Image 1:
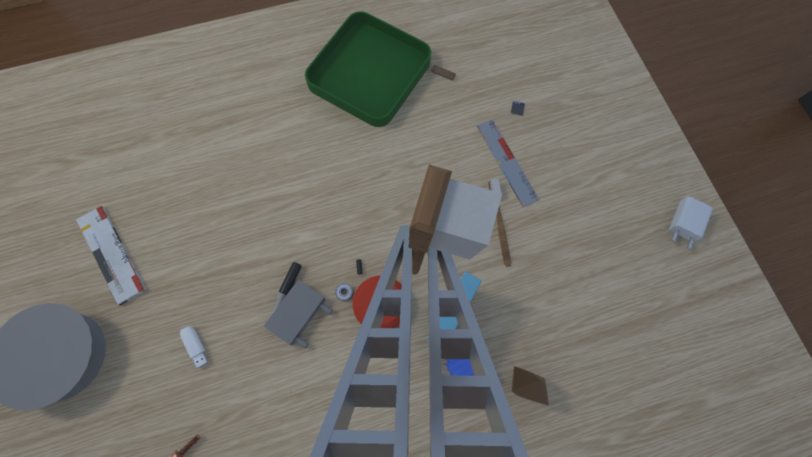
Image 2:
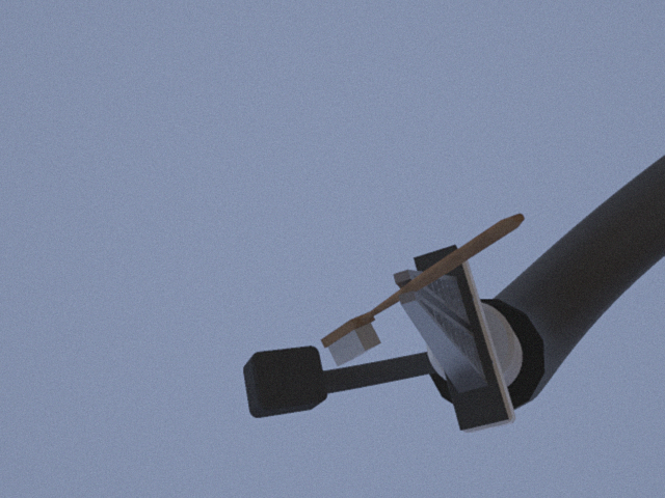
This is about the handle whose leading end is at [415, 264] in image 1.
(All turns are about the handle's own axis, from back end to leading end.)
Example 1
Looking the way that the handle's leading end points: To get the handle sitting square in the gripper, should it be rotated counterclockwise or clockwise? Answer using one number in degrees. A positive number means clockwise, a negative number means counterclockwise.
-16.2
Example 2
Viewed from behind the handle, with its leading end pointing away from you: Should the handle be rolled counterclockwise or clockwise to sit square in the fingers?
Counterclockwise
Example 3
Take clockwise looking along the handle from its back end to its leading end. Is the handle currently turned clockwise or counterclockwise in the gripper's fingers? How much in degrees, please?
16.2 deg clockwise
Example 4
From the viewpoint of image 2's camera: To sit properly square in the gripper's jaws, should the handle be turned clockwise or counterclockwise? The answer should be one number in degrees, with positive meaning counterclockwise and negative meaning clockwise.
-16.2
